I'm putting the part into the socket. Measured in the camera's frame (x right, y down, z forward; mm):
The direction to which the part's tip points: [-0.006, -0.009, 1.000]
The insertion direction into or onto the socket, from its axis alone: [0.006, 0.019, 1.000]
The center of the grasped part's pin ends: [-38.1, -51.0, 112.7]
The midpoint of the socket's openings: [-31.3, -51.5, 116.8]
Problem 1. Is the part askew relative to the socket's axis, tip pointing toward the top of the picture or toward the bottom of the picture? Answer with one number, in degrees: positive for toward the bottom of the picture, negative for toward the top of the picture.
-2
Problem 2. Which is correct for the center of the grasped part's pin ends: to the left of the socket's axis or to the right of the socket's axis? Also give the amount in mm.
6.7 mm left
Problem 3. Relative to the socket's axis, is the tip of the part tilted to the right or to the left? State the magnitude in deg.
1 degree left
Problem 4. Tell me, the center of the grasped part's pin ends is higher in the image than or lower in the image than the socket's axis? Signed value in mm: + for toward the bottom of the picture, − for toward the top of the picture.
0.5
